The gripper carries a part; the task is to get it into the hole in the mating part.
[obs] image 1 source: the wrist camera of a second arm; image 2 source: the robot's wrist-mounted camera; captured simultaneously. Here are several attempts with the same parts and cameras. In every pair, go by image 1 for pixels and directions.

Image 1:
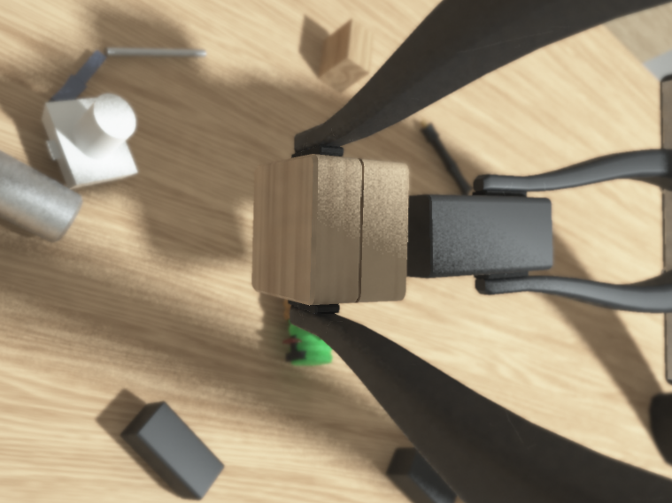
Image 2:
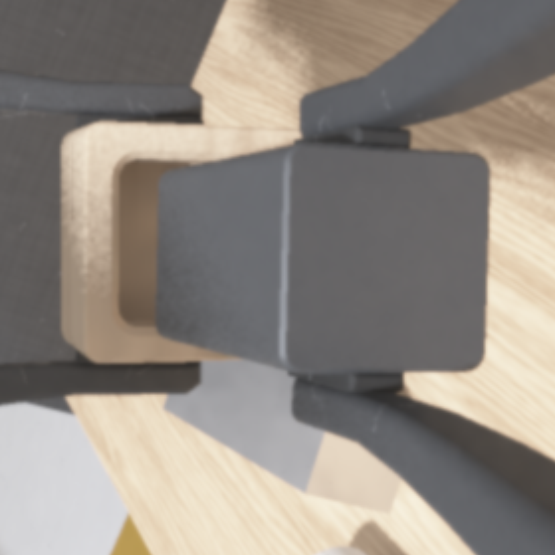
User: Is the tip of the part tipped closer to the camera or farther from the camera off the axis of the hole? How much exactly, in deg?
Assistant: closer, 2.9°
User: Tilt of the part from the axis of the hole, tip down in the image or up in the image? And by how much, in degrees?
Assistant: down, 1.8°
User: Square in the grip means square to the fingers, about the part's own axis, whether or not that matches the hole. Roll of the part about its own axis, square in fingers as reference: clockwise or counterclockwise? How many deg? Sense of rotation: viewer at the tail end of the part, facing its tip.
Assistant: 0.0°
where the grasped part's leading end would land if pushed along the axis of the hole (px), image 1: x=364, y=235
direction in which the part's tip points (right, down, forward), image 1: [-0.85, 0.01, -0.53]

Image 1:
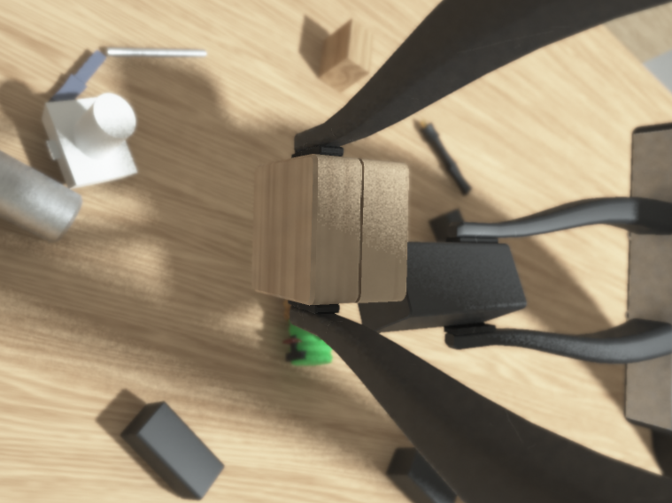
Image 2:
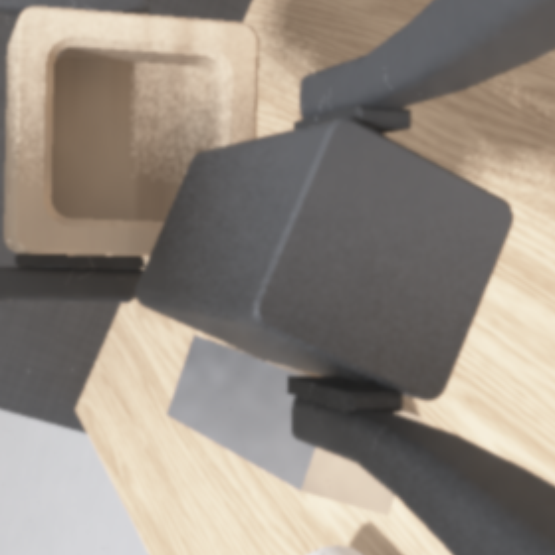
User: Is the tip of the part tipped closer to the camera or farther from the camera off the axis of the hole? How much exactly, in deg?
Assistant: closer, 4.6°
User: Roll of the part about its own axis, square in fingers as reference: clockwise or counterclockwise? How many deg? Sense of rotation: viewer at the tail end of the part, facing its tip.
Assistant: clockwise, 22.7°
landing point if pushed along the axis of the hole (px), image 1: x=343, y=289
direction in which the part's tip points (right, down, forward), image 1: [-0.83, -0.02, -0.56]

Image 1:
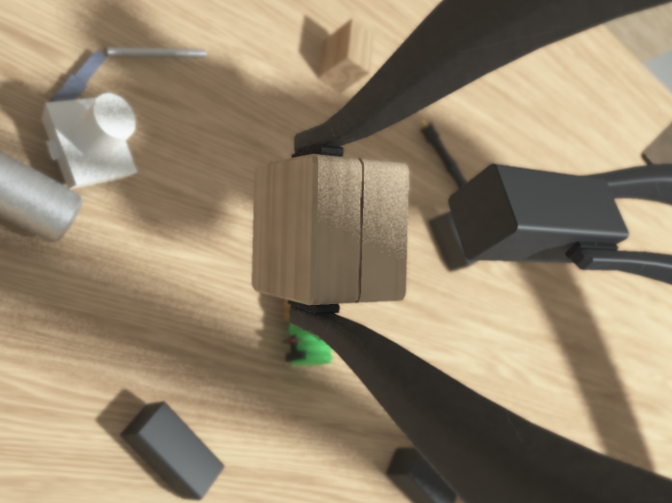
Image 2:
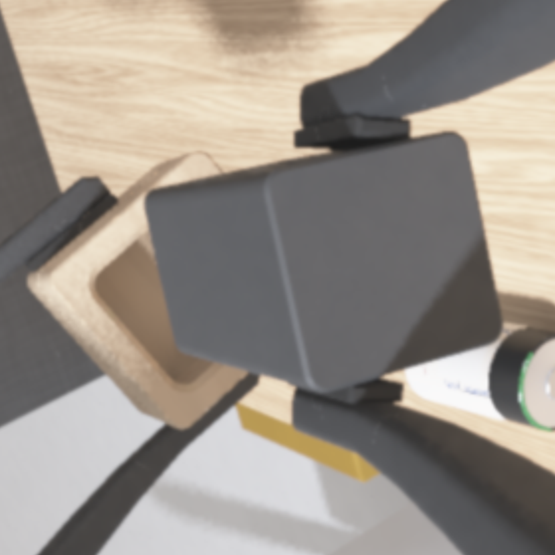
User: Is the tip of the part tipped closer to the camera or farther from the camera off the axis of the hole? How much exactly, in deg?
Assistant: farther, 0.4°
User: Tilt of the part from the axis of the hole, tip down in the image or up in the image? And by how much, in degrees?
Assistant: up, 1.5°
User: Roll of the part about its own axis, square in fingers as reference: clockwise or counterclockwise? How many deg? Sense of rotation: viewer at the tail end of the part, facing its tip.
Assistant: counterclockwise, 14.6°
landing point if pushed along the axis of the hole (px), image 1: x=368, y=207
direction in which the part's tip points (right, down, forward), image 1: [-0.88, -0.05, -0.48]
